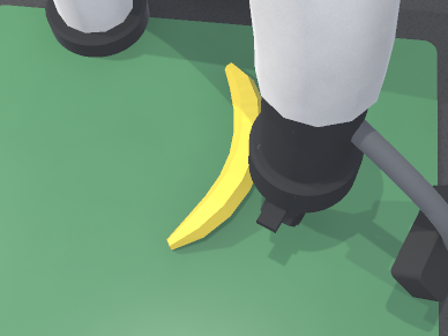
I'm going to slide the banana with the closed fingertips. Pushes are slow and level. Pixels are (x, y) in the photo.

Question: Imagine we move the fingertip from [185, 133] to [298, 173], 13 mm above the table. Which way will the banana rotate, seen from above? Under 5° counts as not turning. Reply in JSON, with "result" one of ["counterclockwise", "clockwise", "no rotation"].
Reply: {"result": "clockwise"}
